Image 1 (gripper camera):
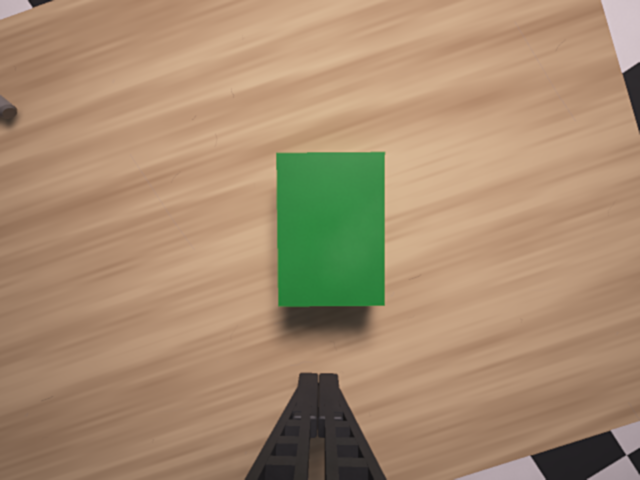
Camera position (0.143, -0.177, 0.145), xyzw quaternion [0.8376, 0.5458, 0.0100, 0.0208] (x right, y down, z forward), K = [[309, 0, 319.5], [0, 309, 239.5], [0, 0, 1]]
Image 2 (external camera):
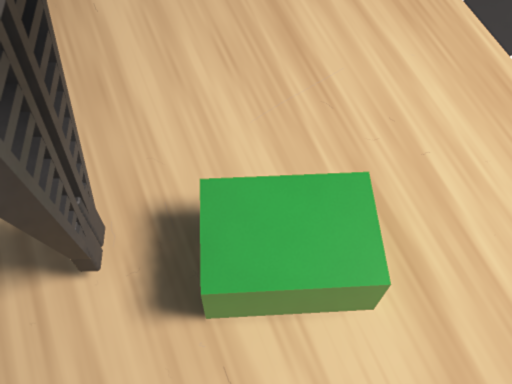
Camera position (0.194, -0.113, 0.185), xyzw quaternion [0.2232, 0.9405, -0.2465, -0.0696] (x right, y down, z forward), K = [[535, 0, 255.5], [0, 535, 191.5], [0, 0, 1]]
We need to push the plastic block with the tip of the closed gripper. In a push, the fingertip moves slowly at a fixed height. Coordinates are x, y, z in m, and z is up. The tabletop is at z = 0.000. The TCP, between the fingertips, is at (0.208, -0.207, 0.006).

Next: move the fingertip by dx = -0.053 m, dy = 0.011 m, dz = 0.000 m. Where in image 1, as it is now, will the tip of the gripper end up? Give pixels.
(294, 266)

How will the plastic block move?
It slides, and turns clockwise by about 10° (seen from above).
